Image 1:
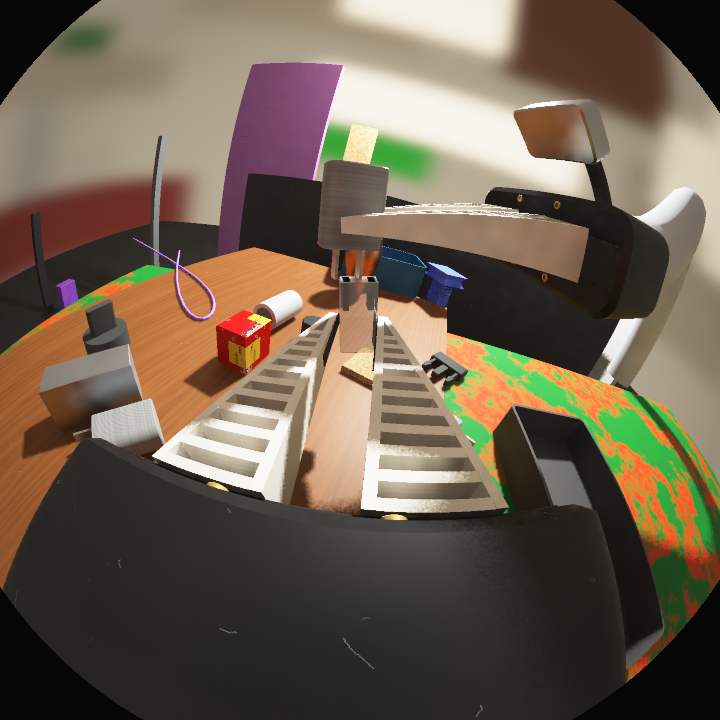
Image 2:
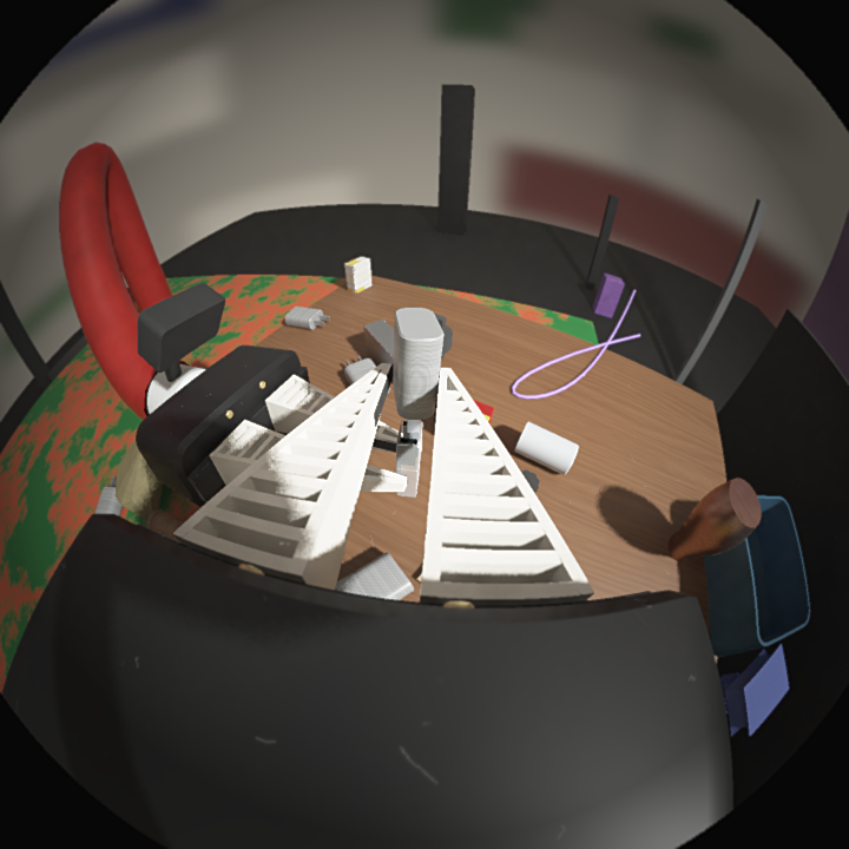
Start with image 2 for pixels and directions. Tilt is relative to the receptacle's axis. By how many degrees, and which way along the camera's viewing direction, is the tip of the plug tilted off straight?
4.4° away from the camera

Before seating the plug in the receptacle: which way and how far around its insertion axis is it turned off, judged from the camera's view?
counterclockwise 15.2°

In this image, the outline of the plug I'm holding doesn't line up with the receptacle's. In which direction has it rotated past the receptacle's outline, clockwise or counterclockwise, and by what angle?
Counterclockwise, 15.2°.

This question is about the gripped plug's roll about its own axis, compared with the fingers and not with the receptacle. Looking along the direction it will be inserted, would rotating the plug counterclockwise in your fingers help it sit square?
No

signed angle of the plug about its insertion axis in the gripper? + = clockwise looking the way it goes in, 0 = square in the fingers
-15.1°

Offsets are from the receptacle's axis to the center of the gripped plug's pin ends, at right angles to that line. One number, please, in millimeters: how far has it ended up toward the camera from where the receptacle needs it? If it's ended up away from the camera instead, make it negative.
-6.3 mm
